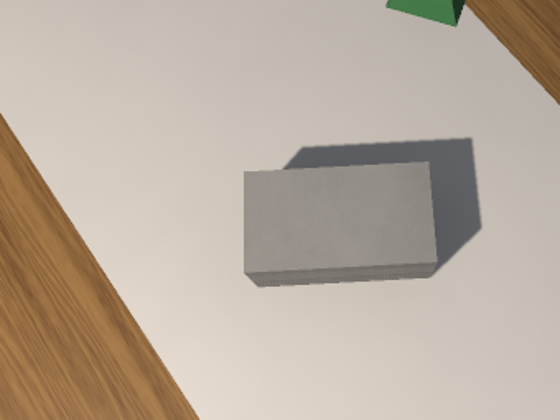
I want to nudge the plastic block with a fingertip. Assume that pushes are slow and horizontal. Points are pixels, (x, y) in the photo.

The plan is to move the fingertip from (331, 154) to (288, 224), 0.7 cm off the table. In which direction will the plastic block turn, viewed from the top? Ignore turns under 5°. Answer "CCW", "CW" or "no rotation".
CCW
